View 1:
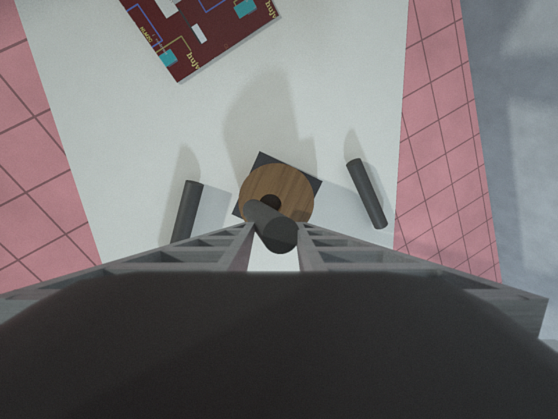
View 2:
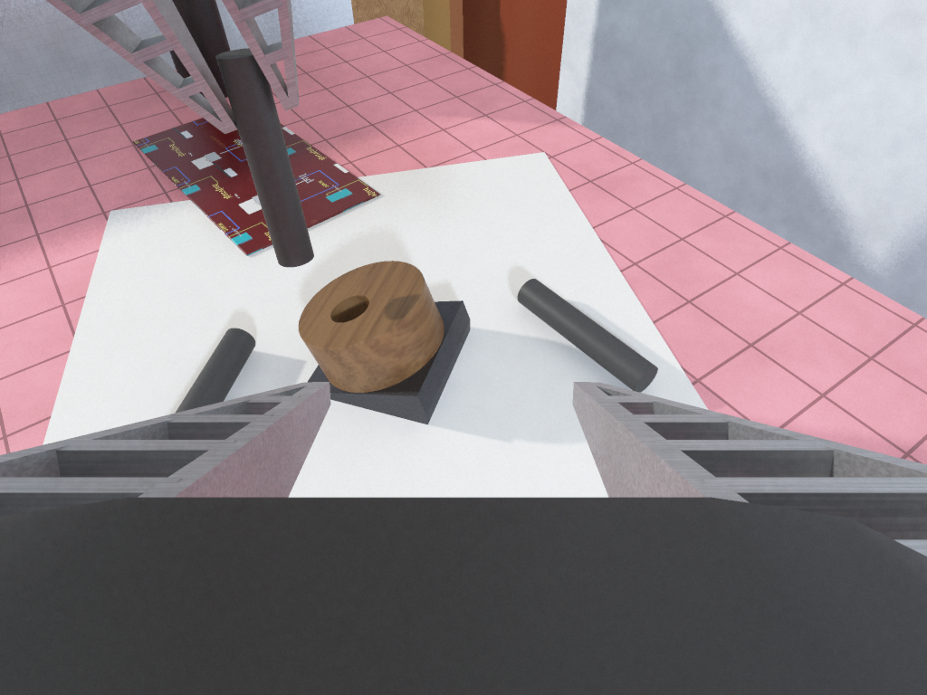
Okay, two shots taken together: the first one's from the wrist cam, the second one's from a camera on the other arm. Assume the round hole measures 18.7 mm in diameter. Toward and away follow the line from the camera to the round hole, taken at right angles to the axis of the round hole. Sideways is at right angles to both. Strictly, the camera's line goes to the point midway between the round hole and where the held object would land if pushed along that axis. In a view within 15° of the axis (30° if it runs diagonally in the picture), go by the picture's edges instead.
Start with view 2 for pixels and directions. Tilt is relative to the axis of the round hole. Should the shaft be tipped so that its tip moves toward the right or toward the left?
Its tip should move toward the right.

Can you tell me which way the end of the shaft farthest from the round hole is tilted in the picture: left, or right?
Right

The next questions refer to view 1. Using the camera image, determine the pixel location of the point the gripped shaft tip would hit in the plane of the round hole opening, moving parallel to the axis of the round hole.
(257, 203)

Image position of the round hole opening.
(270, 205)

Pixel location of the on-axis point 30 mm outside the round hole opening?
(268, 211)

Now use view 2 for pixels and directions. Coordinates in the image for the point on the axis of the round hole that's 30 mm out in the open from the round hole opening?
(319, 254)

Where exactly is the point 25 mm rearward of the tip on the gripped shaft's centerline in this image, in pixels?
(280, 202)

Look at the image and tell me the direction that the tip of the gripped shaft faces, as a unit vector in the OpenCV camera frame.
[0.08, 0.78, 0.62]

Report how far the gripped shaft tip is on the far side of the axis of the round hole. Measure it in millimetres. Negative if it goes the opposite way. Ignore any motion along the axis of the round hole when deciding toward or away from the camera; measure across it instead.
4.8

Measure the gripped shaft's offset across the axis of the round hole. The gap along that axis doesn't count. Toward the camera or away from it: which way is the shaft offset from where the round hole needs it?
Away

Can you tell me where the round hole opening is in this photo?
(349, 308)

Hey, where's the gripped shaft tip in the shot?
(296, 258)

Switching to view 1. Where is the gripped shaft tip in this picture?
(253, 210)

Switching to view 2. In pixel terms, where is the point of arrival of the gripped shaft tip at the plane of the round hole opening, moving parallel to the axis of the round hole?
(328, 313)

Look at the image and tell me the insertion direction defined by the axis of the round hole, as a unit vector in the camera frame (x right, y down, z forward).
[0.30, 0.71, 0.63]

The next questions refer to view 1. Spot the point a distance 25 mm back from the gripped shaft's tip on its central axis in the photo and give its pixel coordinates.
(259, 215)

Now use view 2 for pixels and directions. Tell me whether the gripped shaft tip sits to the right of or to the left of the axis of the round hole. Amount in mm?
9.3 mm left

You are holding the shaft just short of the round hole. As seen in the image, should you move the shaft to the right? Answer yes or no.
Yes
